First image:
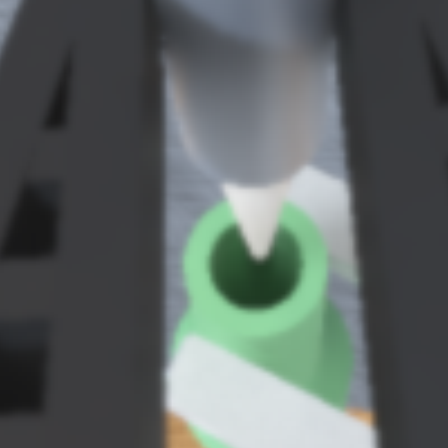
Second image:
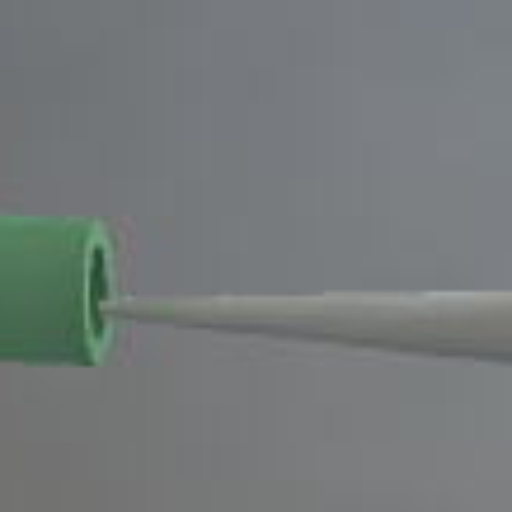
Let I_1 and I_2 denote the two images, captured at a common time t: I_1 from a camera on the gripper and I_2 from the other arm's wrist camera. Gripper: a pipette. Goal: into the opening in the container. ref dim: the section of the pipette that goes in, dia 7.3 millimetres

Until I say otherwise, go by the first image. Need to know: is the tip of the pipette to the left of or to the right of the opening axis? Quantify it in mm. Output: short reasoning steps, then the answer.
Tip at [260, 249], opening at [256, 264]
Gap along the axis ≈ 0.1 mm
Pushed straight in, it lands at [260, 250]
Its miss has a component of 3.7 px to the right
Scale that way ≈ 11.48 px/mm
Offset = 3.7 / 11.48 = 0.3 mm
Final answer: right, 0.3 mm
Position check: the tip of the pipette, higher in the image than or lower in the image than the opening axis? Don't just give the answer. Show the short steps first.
Tip at [260, 249], opening at [256, 264]
Gap along the axis ≈ 0.1 mm
Pushed straight in, it lands at [260, 250]
Its miss has a component of 13.7 px toward the top of the picture
Scale that way ≈ 11.36 px/mm
Offset = 13.7 / 11.36 = 1.2 mm
Final answer: higher
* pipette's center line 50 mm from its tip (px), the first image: [250, 82]
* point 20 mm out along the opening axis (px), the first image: [252, 211]
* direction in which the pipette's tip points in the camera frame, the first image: [-0.02, 0.35, 0.94]
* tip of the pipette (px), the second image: [100, 308]
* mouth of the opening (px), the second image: [98, 293]
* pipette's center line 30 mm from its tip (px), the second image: [448, 324]
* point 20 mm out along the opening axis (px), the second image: [332, 304]
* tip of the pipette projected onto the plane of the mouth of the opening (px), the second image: [98, 308]
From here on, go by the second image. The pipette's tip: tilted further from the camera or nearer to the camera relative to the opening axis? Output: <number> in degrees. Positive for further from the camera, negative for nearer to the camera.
0
